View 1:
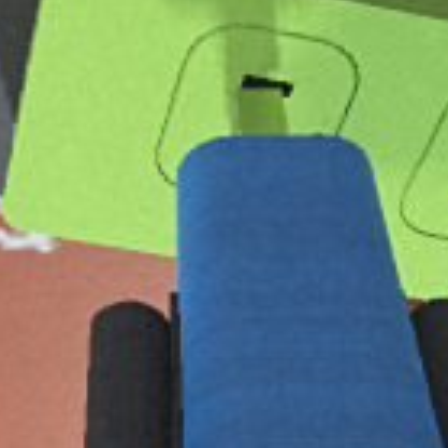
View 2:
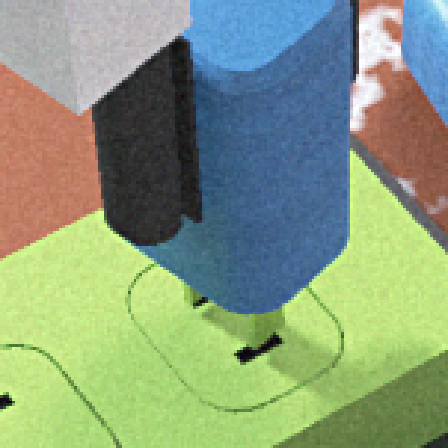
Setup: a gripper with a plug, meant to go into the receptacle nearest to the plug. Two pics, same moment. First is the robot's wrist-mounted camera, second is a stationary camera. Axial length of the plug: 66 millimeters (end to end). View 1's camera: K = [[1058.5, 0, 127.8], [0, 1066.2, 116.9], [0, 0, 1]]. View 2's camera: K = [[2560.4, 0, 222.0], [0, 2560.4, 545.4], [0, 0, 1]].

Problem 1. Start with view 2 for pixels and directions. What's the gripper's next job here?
Turn the plug 14° clockwise, as seen from its rear end. Then push it straight in.
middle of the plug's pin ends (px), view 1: x=256, y=127
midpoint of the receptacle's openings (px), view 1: x=254, y=121
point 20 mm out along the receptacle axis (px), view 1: x=266, y=216
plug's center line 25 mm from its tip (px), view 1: x=272, y=255
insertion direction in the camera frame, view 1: [0.02, -0.61, 0.79]
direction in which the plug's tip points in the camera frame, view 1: [0.01, -0.63, 0.78]
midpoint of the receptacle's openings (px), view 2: x=234, y=319
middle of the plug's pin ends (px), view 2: x=234, y=314
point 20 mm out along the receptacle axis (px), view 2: x=233, y=232
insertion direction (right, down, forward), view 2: [0.02, 0.54, 0.84]
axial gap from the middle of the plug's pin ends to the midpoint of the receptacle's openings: 1.5 mm
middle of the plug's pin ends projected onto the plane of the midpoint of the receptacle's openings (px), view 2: x=234, y=320
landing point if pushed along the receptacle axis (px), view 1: x=255, y=120
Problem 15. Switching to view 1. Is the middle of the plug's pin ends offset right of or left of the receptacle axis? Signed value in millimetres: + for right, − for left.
0.2
